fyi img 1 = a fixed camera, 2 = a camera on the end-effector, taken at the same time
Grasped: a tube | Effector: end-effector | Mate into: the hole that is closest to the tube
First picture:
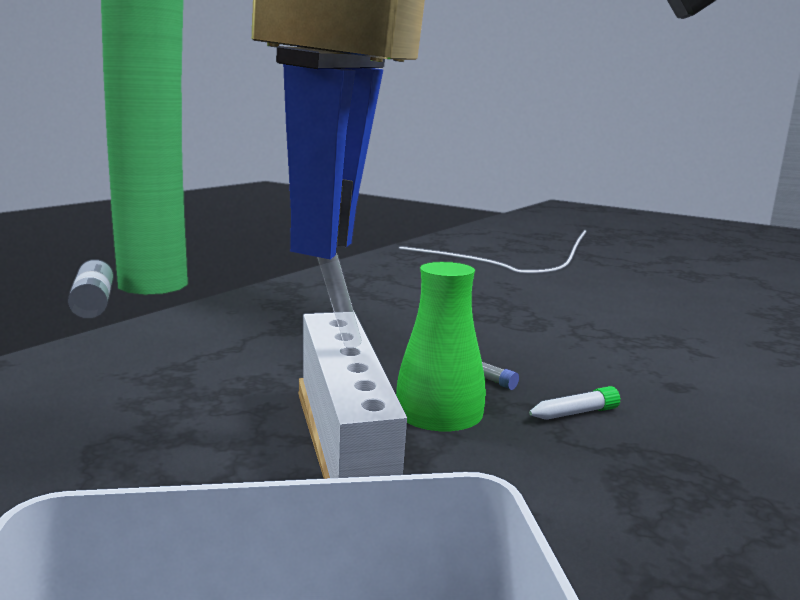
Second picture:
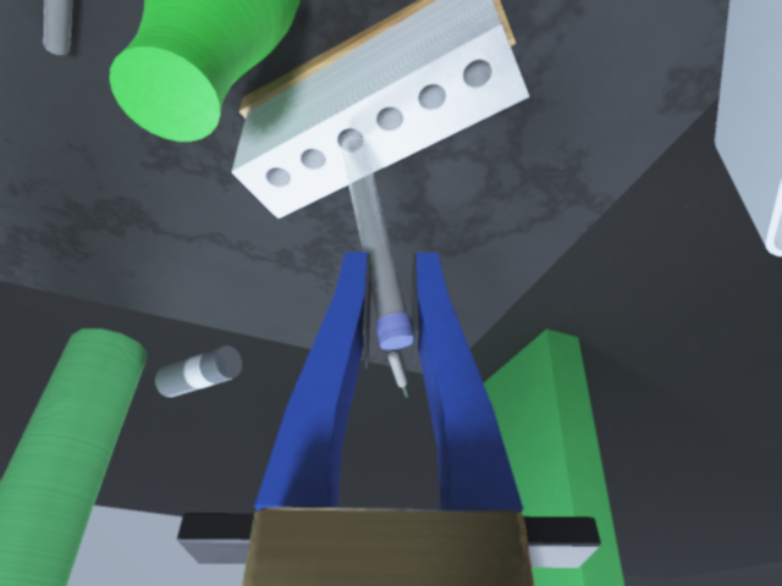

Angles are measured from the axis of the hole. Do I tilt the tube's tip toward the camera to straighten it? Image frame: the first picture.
Yes.

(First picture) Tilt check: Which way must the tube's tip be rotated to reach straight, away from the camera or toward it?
The tip must be rotated 6° toward the camera.

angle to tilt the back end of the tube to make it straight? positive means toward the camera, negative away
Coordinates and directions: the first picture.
-6°

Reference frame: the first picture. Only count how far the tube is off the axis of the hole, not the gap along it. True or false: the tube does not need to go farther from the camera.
False

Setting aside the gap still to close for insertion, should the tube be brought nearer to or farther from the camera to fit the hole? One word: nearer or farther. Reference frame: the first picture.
farther

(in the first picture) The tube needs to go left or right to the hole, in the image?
Left

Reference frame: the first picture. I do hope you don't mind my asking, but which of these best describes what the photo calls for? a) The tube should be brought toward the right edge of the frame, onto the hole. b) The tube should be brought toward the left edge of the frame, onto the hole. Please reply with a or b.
b

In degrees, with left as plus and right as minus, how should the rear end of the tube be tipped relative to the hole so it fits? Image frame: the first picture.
-16°

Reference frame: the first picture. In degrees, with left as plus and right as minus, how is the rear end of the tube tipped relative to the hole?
+16°

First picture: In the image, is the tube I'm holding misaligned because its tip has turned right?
Yes
